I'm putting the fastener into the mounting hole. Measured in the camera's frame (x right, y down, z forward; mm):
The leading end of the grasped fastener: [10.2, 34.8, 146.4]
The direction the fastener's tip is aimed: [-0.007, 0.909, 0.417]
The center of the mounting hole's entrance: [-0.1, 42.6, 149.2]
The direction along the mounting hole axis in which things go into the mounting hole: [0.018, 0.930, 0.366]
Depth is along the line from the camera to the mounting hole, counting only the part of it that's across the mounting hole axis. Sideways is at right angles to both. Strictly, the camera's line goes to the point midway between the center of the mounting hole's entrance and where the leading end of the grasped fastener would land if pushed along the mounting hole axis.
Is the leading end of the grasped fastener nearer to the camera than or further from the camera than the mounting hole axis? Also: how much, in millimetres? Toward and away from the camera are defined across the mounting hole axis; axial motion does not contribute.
0.5 mm further

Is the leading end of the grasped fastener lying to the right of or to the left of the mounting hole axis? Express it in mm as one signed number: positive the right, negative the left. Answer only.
10.4

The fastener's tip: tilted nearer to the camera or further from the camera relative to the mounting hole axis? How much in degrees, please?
3° further

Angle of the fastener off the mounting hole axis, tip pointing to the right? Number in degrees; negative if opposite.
-2
